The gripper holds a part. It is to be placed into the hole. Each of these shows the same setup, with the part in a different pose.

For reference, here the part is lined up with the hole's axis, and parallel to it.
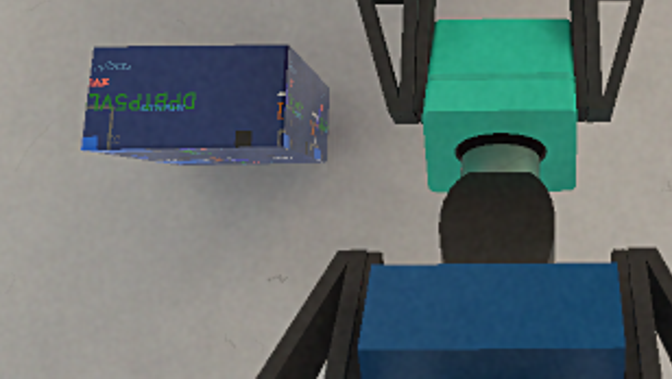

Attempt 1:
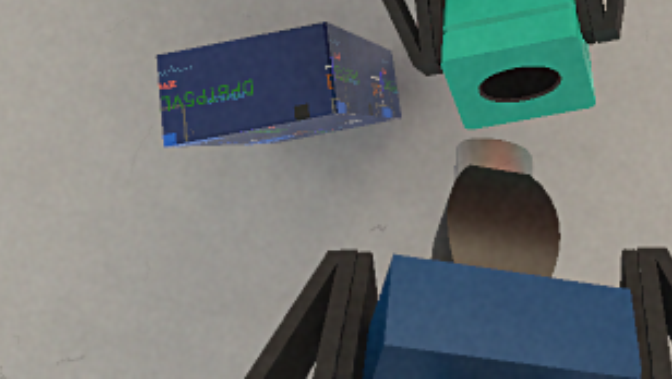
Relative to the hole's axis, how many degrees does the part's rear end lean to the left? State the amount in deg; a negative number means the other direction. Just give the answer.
0
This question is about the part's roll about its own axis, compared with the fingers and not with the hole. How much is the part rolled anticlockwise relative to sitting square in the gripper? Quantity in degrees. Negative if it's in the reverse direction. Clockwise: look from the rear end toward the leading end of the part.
-16
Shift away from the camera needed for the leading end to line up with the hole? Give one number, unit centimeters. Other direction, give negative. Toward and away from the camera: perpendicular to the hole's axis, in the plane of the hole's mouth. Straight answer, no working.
0.2
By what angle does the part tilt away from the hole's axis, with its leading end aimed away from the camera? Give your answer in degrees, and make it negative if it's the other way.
0
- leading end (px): [494, 151]
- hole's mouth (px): [519, 84]
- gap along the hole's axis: 1.6 cm

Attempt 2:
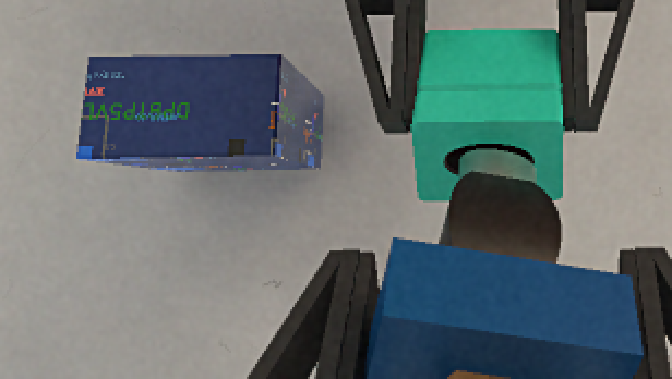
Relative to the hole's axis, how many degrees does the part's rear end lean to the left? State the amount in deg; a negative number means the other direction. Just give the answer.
-1
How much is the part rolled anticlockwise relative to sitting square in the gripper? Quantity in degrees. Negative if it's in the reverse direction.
-14
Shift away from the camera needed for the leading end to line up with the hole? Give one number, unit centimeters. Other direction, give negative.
0.2
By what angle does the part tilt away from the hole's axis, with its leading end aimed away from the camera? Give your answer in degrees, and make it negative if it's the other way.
4
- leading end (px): [497, 163]
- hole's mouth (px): [488, 162]
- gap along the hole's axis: 0.2 cm

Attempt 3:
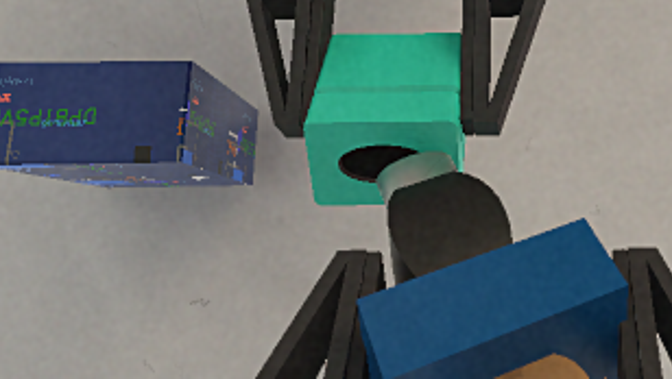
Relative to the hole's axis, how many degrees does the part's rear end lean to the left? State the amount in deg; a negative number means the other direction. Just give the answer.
-24
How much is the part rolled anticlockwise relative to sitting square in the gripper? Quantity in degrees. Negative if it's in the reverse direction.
0
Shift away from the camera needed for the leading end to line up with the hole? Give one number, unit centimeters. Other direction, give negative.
0.2
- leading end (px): [413, 168]
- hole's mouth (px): [383, 164]
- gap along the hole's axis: 0.2 cm

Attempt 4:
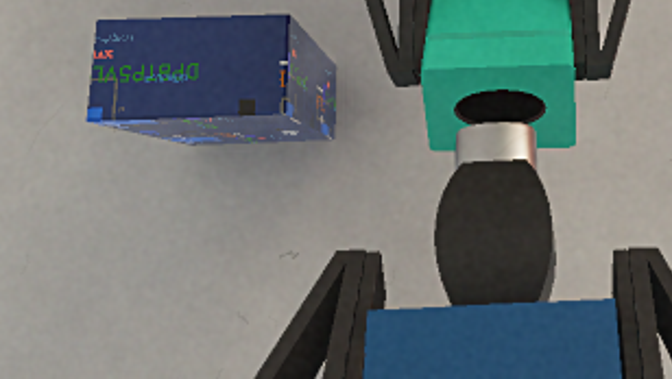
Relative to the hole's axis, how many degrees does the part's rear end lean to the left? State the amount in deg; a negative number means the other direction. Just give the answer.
-2
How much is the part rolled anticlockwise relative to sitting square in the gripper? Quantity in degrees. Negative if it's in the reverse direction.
3
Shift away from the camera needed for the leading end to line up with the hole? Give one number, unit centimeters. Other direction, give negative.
0.1
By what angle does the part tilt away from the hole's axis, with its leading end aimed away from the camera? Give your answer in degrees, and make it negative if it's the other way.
-21
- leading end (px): [495, 130]
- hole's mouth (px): [500, 109]
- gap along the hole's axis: 0.6 cm

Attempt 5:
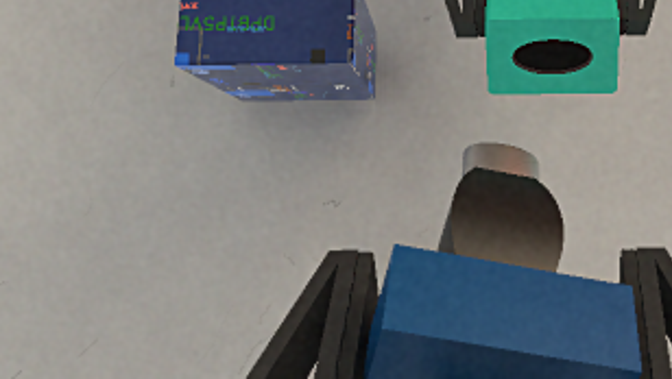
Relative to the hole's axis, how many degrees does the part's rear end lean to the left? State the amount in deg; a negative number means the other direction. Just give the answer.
0
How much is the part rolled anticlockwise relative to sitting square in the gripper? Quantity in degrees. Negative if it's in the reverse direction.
-15
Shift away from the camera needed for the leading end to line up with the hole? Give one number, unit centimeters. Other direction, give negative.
0.1
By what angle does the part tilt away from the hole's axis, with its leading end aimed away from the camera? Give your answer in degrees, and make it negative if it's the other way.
0
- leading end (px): [501, 156]
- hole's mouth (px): [552, 57]
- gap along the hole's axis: 2.5 cm

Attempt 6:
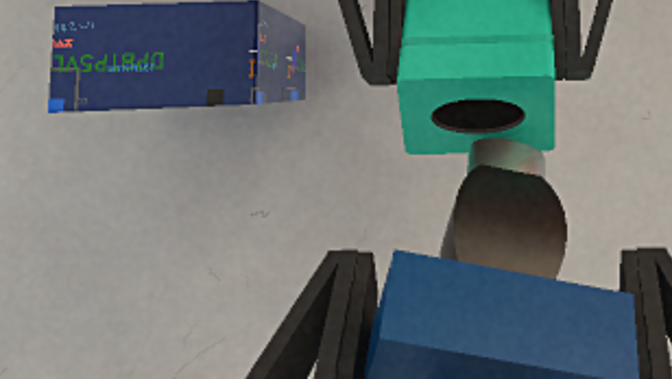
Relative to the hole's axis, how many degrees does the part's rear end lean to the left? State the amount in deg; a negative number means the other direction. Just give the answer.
3
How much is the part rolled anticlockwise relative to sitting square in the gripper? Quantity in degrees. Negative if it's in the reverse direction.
-15
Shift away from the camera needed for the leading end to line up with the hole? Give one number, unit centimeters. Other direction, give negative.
-0.6
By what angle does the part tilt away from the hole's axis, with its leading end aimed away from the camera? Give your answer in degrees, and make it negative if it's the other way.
3
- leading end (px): [507, 151]
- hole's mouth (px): [478, 116]
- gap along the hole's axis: 0.2 cm

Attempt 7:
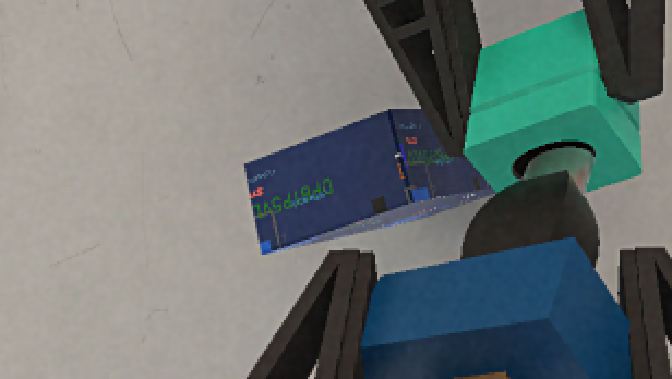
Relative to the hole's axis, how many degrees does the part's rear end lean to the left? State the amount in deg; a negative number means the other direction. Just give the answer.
13
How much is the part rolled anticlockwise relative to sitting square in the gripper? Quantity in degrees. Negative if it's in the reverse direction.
30
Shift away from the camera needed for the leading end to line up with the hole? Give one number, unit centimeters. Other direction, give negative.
0.1
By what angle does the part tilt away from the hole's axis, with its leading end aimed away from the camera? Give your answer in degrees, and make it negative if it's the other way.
5
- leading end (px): [561, 162]
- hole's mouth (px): [552, 161]
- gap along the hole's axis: 0.1 cm
